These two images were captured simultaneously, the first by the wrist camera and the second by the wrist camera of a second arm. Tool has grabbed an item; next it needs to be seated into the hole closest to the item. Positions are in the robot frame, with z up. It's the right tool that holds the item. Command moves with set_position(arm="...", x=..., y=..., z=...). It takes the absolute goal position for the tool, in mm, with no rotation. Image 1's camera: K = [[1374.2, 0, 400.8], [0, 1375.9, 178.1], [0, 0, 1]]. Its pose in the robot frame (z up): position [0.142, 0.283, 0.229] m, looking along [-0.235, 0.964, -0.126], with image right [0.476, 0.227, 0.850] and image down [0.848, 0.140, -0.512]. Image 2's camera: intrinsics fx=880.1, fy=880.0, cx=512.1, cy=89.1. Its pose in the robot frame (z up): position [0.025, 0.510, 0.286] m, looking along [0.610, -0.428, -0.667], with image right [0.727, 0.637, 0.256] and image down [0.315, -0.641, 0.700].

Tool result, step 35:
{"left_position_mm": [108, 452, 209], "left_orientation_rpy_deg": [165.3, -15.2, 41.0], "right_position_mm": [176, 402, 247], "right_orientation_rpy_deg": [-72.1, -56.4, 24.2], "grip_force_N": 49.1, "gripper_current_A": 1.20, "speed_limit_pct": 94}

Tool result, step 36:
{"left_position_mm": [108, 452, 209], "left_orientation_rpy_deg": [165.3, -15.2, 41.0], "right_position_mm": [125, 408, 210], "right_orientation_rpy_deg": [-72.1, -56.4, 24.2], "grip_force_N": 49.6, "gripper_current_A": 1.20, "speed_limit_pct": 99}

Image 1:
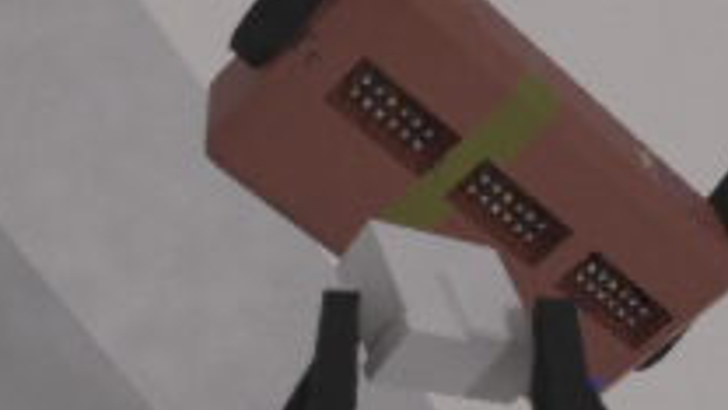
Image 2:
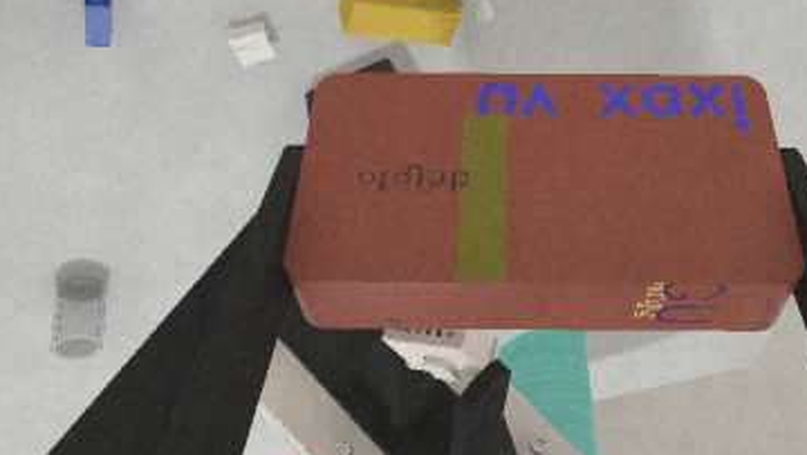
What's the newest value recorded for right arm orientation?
[-72.1, -56.4, 24.2]

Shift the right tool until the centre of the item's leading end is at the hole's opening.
set_position(arm="right", x=106, y=429, z=212)

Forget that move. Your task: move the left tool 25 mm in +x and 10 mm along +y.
set_position(arm="left", x=133, y=462, z=209)
